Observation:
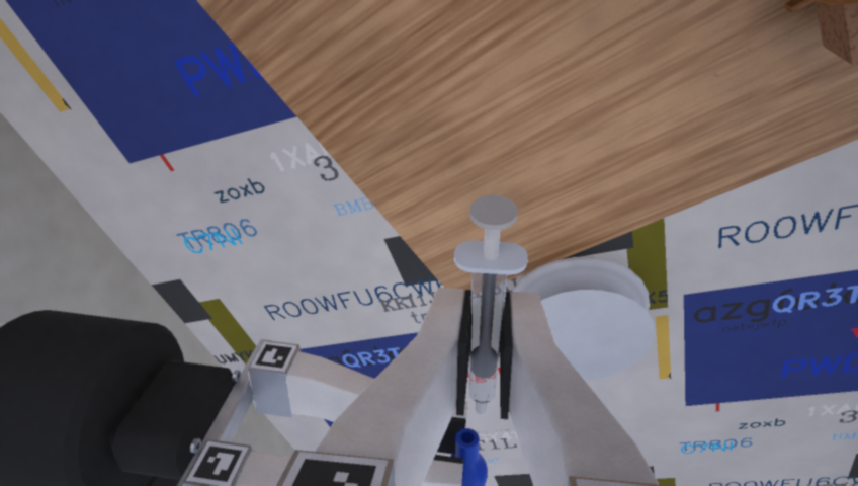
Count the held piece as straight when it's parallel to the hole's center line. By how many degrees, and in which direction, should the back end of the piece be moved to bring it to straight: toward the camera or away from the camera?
10°, away from the camera

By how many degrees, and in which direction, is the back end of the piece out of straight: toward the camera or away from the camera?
10°, toward the camera

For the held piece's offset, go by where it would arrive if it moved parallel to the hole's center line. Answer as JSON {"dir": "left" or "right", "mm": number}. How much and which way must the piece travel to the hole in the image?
{"dir": "left", "mm": 4.5}

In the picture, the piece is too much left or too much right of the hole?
Too much right

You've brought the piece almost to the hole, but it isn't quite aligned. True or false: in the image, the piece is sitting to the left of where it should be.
False
